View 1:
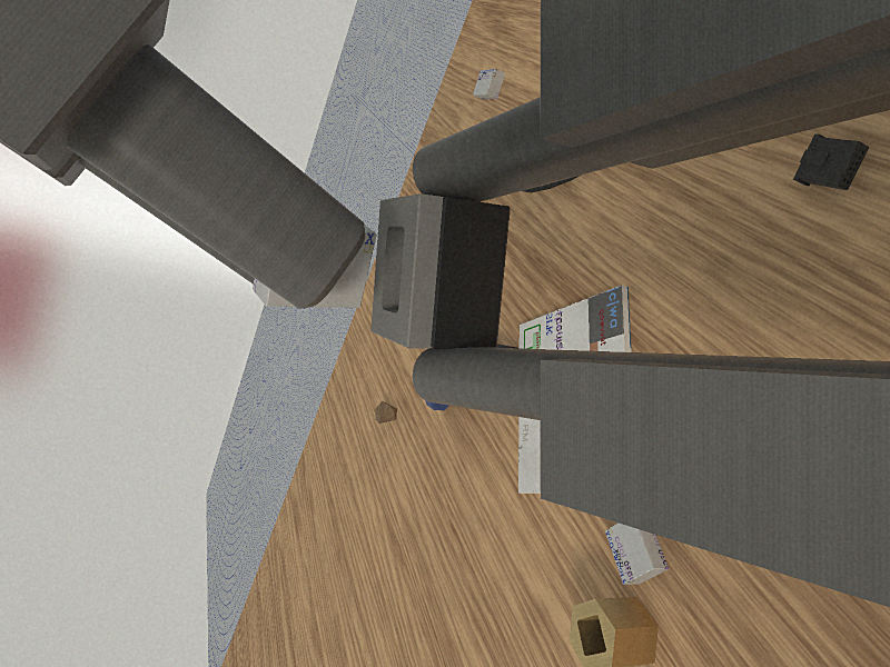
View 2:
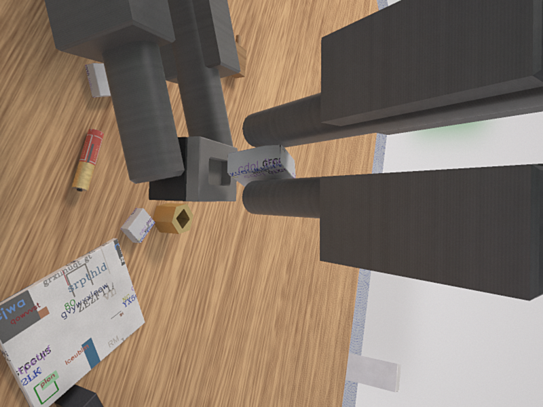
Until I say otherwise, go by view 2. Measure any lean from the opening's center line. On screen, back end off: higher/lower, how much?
Higher, 11°
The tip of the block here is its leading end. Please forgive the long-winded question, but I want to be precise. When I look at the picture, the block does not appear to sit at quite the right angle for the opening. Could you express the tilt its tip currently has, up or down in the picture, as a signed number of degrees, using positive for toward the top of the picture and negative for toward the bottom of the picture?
-11°
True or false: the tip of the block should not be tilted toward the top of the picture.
False
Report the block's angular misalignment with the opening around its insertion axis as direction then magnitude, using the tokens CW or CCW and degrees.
CW 18
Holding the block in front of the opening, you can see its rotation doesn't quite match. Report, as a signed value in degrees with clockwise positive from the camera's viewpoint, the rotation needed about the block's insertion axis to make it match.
-18 degrees
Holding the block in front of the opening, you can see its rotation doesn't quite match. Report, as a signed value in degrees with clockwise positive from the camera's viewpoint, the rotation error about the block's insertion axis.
+18 degrees
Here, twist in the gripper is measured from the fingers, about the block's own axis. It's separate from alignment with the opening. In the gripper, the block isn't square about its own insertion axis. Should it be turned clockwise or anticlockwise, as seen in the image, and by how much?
anticlockwise, 18°
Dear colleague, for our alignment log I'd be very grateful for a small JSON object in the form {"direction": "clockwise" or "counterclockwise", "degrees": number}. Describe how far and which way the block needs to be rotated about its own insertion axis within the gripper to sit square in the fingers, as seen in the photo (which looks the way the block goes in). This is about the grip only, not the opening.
{"direction": "counterclockwise", "degrees": 18}
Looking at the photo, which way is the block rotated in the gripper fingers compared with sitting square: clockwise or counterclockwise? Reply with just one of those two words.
clockwise
